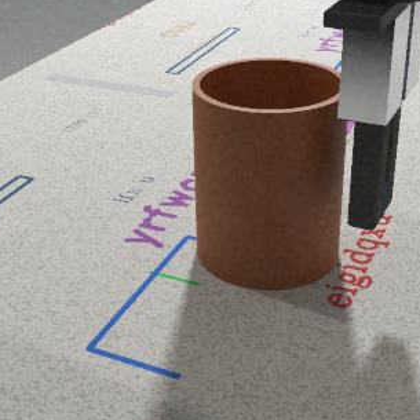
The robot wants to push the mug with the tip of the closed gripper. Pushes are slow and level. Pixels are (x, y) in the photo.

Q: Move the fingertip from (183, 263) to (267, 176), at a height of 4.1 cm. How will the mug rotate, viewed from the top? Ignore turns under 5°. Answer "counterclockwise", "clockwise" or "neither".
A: neither
